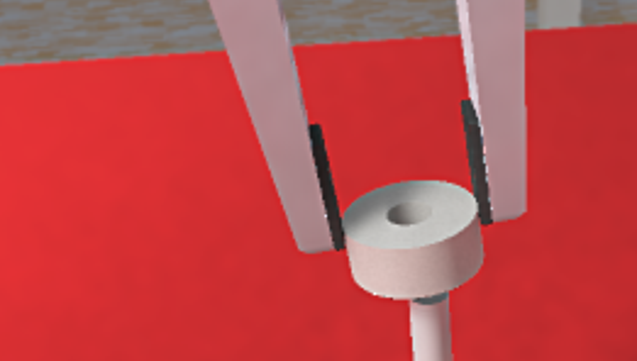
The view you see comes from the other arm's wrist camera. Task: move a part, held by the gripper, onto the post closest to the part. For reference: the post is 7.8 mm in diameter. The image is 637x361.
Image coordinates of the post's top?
(428, 293)

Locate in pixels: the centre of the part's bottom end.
(418, 263)

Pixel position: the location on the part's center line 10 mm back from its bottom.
(410, 216)

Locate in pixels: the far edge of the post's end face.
(427, 283)

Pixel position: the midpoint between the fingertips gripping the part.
(411, 225)

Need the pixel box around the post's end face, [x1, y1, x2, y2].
[408, 283, 448, 304]

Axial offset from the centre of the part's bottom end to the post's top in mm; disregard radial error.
7.0 mm

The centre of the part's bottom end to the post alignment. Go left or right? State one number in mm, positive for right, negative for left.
+1.5

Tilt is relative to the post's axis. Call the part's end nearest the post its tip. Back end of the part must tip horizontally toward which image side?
Right

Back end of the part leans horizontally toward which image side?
Left
